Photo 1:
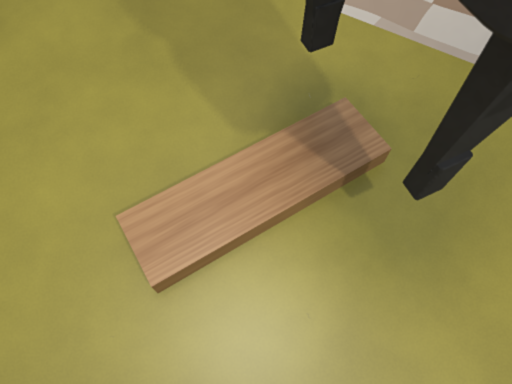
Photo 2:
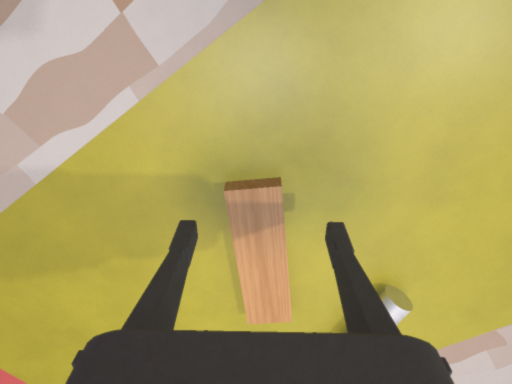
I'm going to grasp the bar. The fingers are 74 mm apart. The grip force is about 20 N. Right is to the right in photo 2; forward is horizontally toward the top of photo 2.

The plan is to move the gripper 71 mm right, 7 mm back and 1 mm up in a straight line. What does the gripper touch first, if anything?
Nothing
